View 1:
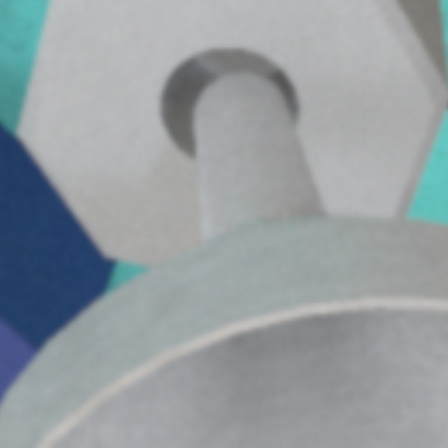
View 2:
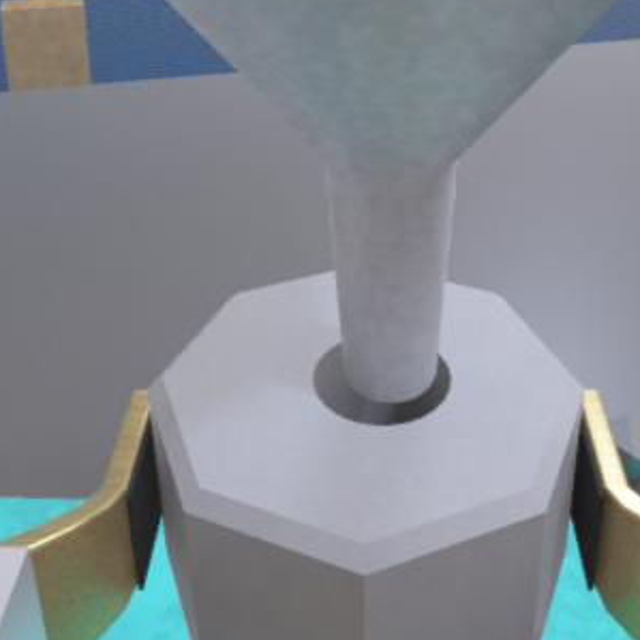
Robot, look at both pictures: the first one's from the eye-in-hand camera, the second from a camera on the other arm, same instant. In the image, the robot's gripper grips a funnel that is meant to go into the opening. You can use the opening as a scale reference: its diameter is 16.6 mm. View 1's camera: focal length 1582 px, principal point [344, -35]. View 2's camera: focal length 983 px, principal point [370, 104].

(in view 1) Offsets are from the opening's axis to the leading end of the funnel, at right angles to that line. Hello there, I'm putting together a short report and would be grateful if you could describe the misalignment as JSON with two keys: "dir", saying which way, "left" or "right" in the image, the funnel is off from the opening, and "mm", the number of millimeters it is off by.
{"dir": "right", "mm": 1}

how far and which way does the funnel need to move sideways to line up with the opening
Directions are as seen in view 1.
1 mm left

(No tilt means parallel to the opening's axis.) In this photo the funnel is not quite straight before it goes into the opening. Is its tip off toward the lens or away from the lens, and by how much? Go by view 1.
Away from the lens, 2°

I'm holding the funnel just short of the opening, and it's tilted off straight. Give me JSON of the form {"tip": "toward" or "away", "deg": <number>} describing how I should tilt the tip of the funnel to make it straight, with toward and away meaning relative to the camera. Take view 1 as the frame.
{"tip": "toward", "deg": 2}

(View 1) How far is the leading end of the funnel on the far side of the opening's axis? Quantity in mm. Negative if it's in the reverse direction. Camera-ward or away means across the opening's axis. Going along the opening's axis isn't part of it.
-1

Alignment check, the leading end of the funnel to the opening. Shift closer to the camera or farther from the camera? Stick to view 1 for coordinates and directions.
farther

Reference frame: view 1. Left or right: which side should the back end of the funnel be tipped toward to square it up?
Left
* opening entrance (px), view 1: [229, 109]
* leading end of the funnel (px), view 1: [240, 113]
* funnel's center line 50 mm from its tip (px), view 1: [298, 388]
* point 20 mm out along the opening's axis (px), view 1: [216, 201]
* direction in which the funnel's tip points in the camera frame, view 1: [-0.16, -0.40, 0.90]
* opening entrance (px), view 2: [381, 376]
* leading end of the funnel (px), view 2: [390, 365]
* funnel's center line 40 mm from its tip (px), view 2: [390, 77]
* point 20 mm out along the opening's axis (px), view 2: [382, 234]
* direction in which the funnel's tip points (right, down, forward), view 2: [0.01, 0.83, 0.56]
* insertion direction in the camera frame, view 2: [0.00, 0.91, 0.41]
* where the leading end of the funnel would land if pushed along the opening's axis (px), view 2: [390, 385]
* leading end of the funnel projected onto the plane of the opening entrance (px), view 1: [242, 101]

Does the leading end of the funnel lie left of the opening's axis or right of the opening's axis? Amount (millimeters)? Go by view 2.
right, 1 mm

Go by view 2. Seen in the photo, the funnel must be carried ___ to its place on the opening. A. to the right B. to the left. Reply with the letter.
B
